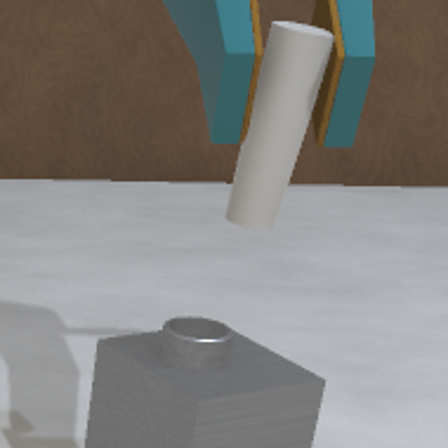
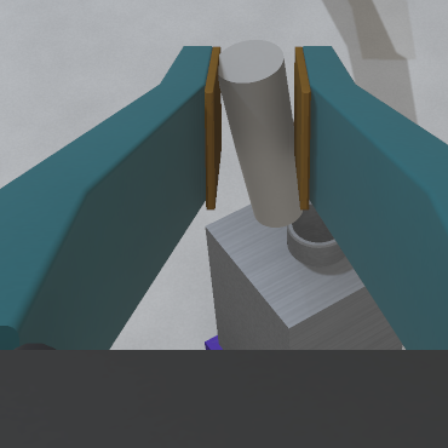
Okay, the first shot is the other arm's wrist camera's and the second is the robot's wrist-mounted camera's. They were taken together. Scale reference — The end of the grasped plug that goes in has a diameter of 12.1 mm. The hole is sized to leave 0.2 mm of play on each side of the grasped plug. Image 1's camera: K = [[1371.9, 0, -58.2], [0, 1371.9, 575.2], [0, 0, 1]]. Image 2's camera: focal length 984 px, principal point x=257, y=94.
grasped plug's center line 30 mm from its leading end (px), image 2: x=256, y=99
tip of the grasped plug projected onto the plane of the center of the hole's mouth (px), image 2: x=281, y=270
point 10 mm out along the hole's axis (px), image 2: x=318, y=191
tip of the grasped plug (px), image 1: x=249, y=222
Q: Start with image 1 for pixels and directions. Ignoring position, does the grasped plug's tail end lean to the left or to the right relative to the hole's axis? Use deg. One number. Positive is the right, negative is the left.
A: +6.0
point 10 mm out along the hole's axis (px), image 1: x=206, y=282
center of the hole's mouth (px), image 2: x=318, y=222
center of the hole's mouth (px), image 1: x=198, y=327
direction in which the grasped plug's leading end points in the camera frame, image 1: [-0.16, 0.85, 0.50]
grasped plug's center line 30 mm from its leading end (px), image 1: x=290, y=76
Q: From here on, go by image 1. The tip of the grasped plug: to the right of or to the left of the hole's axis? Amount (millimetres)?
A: right, 6.8 mm
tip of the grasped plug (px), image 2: x=278, y=208
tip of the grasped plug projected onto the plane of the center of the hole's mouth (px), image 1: x=233, y=309
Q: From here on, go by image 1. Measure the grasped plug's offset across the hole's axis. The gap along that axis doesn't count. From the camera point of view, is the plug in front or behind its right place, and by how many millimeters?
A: Behind, 15.1 mm
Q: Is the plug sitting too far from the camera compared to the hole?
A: Yes
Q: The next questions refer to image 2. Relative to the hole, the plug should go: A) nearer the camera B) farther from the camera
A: B
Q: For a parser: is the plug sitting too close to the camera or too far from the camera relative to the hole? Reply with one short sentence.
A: It is too close to the camera.
